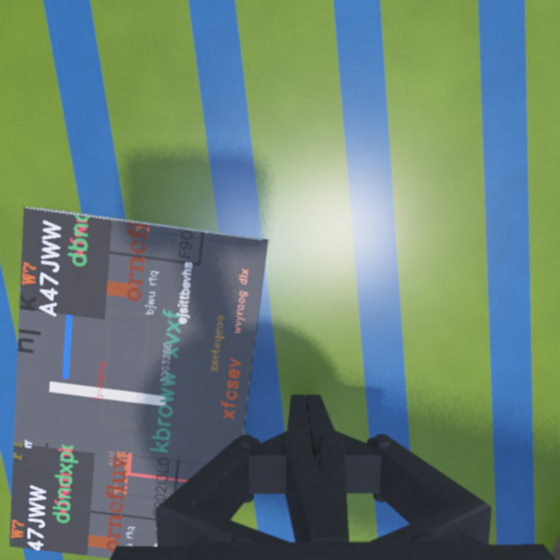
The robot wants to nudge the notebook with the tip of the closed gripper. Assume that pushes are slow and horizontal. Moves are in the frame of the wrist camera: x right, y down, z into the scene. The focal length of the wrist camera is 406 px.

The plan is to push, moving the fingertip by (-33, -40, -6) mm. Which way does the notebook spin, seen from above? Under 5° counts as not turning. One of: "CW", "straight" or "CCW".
CCW

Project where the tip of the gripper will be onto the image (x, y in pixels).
(217, 306)

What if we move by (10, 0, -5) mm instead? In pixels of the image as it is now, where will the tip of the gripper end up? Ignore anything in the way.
(333, 413)

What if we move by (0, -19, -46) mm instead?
(316, 393)
